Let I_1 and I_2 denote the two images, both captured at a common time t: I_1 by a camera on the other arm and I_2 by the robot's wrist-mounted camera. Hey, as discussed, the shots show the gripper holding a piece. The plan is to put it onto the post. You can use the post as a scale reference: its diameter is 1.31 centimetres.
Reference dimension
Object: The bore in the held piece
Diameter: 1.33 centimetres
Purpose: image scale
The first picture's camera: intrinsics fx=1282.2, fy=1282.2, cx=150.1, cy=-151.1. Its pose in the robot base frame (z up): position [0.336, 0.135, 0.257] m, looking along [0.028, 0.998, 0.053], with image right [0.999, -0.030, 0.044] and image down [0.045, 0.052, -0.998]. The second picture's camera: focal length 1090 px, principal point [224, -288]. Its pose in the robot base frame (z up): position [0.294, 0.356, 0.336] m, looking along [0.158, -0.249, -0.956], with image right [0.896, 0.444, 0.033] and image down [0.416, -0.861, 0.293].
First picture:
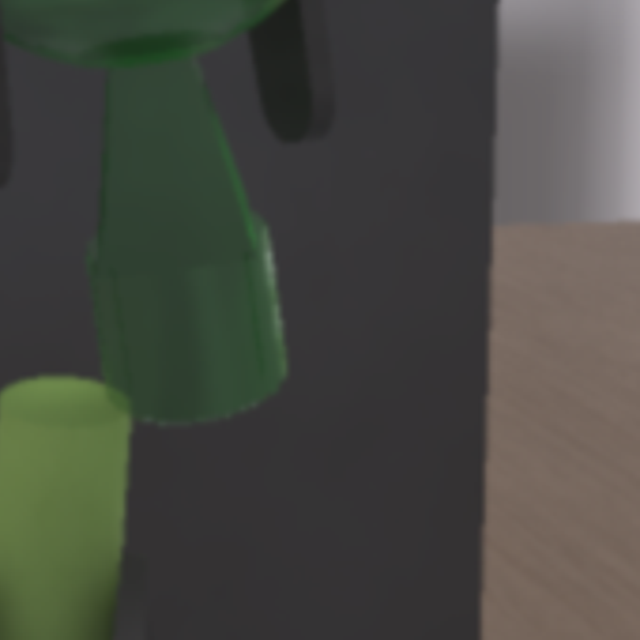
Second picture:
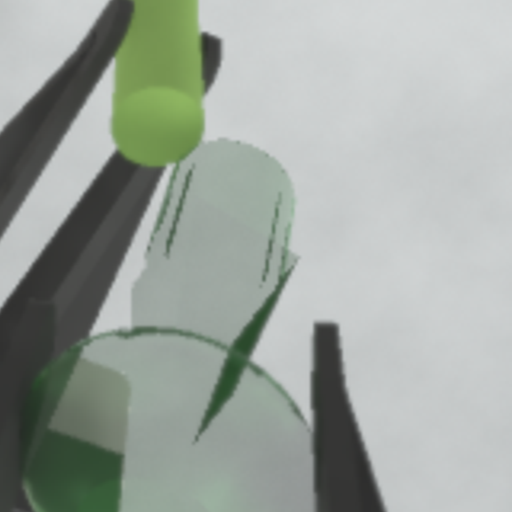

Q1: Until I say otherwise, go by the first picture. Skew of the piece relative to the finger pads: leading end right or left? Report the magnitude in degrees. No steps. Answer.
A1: right, 7°
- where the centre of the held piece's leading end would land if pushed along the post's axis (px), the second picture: [230, 172]
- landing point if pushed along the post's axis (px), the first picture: [193, 420]
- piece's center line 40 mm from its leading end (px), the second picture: [167, 463]
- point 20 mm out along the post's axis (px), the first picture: [79, 197]
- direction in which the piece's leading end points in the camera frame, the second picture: [0.17, -0.28, 0.94]
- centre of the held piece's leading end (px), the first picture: [196, 379]
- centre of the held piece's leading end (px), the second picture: [232, 192]
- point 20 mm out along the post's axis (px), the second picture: [157, 237]
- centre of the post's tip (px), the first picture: [64, 401]
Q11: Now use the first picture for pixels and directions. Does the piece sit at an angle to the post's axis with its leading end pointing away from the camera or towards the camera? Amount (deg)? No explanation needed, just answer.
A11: away, 6°
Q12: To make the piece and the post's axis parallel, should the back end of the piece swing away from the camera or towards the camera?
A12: away
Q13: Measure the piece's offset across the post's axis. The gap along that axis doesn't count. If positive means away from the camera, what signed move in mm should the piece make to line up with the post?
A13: +2.3 mm
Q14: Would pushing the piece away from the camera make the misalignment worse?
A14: No
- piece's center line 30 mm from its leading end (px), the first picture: [153, 76]
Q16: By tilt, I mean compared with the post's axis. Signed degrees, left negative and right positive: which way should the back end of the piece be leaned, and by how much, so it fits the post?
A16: +12°
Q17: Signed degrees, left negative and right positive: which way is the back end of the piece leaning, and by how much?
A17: -12°
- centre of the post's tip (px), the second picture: [157, 127]
